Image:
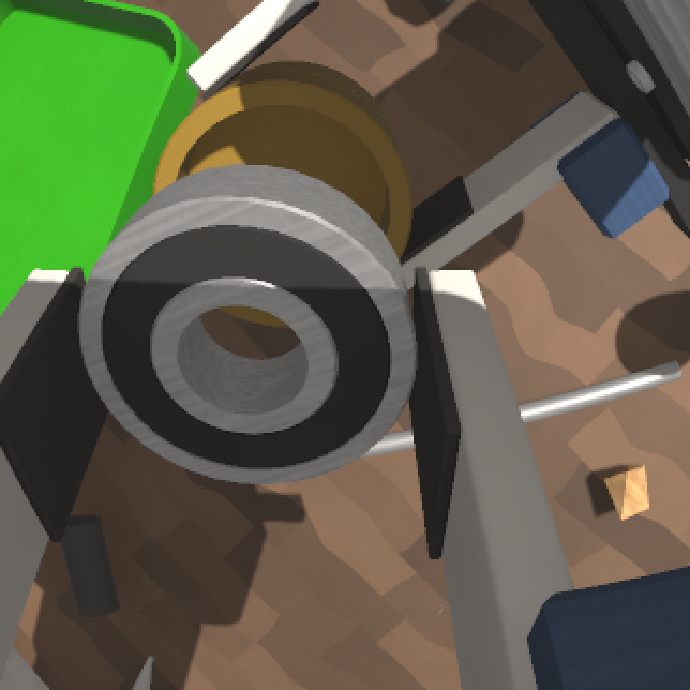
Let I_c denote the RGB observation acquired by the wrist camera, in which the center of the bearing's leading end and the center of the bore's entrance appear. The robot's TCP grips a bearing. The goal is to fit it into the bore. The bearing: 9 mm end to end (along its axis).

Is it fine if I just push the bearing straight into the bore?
Yes. It's lined up and straight, so push it straight in.

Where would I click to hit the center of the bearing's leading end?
[254, 311]

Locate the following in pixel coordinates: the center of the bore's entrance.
[279, 213]

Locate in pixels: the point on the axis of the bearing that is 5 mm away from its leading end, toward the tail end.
[248, 337]

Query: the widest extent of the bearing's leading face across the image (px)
301 px

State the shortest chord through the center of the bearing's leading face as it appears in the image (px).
259 px

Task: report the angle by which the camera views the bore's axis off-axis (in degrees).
21°

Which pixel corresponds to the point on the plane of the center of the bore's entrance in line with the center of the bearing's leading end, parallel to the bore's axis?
[279, 213]

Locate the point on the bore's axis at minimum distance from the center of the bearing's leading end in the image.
[255, 311]

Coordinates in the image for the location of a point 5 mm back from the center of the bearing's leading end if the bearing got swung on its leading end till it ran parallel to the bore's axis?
[248, 337]
